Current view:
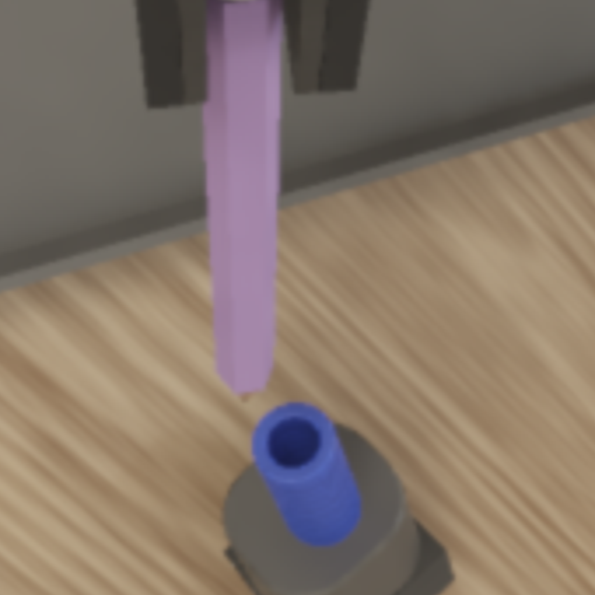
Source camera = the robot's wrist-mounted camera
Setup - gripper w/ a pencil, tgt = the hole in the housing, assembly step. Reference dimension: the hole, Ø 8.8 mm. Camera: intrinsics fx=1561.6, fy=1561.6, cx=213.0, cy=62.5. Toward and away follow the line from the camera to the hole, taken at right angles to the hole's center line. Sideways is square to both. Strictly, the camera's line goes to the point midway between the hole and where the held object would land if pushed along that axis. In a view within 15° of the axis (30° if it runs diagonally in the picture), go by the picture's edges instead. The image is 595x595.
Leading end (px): (245, 399)
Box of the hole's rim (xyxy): [266, 415, 319, 466]
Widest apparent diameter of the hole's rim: 54 px
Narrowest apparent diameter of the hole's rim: 49 px
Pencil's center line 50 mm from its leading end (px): (243, 237)
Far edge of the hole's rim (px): (282, 418)
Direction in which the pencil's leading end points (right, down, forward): [0.02, 0.57, 0.82]
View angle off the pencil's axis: 23 deg
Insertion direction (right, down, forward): [0.22, 0.60, 0.77]
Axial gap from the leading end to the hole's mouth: 24.0 mm
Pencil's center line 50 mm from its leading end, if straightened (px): (162, 226)
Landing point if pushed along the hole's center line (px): (275, 464)

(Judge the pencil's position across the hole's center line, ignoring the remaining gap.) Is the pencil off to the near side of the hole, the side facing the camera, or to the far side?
near

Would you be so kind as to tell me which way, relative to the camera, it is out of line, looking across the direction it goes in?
Toward the camera

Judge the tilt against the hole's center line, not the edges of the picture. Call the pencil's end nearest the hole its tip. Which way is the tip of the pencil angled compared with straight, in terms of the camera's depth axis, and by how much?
Away from the camera, 7°

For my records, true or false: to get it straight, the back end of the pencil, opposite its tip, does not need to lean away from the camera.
False
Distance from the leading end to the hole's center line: 4.7 mm
